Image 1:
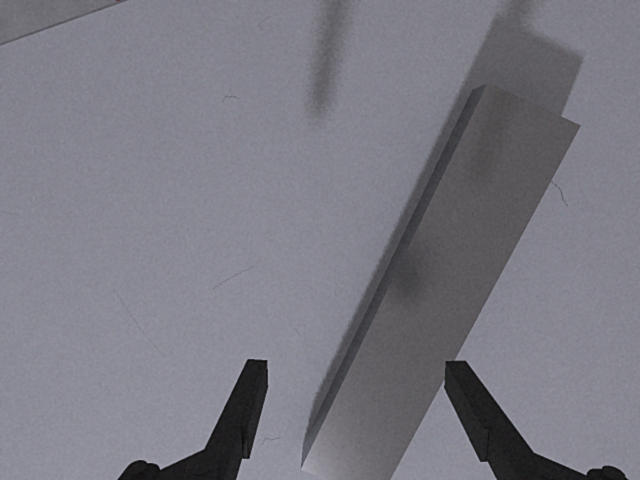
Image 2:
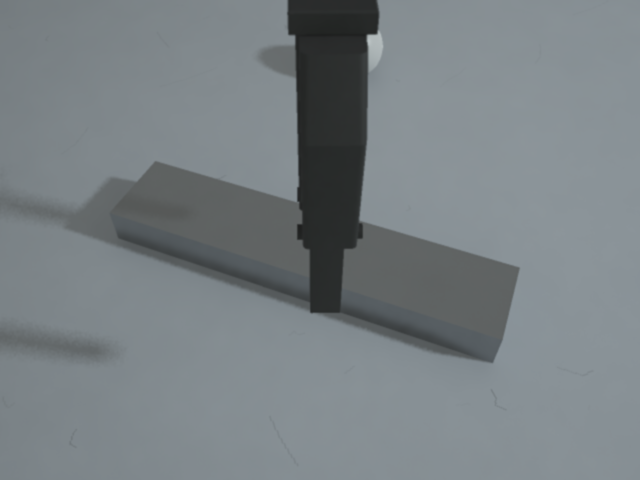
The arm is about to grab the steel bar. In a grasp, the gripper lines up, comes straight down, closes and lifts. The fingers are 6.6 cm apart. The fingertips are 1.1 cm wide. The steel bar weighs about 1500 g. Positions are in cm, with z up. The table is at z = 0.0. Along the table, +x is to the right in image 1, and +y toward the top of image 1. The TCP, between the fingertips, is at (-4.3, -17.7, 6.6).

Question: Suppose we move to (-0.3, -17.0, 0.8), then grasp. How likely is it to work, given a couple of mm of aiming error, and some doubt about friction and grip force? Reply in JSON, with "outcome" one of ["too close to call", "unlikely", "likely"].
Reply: {"outcome": "too close to call"}
